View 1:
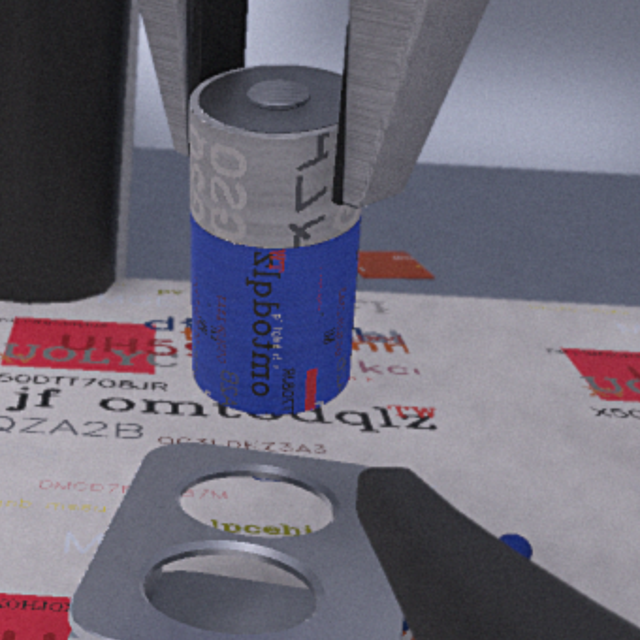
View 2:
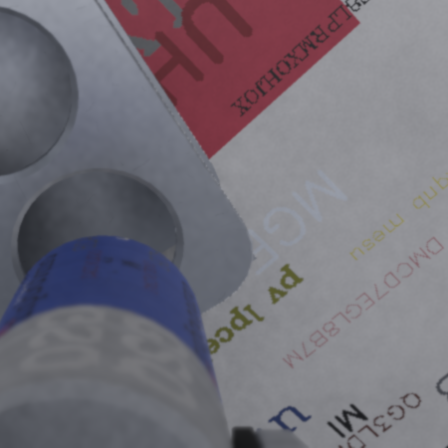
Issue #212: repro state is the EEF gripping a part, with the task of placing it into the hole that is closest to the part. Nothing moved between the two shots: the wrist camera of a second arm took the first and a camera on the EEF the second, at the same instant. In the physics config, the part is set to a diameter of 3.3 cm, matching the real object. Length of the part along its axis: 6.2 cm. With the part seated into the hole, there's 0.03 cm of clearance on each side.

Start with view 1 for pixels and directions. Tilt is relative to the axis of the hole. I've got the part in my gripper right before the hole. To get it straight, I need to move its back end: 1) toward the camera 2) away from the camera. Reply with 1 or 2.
2
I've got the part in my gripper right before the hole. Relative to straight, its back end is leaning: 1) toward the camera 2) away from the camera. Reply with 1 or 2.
1
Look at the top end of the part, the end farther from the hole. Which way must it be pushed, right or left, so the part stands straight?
Right
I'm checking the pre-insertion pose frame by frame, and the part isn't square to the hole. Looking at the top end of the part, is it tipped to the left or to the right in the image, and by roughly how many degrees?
To the left, about 3°
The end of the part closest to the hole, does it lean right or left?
It leans right.
